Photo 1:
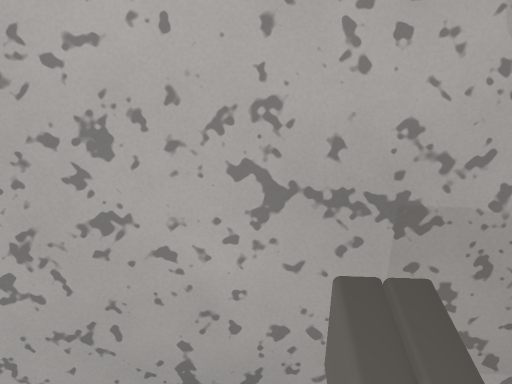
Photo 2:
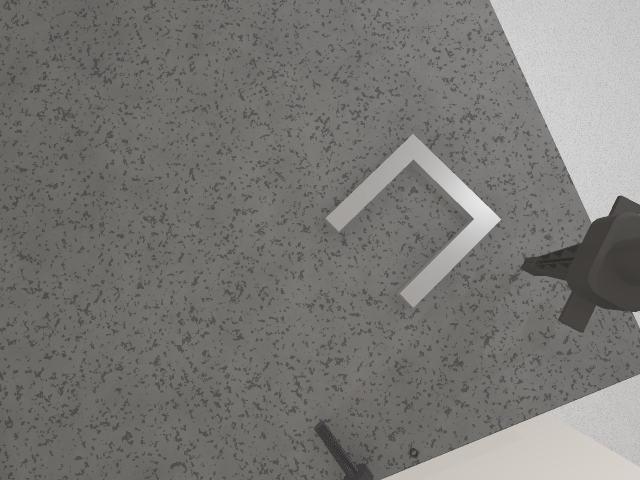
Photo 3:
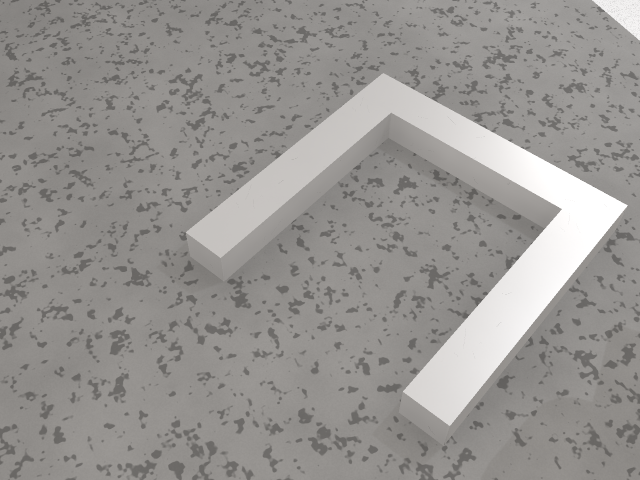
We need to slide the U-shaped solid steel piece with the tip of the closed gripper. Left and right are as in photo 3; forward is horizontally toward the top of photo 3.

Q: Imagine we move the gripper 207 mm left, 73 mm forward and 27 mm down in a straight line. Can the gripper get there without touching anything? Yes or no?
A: No
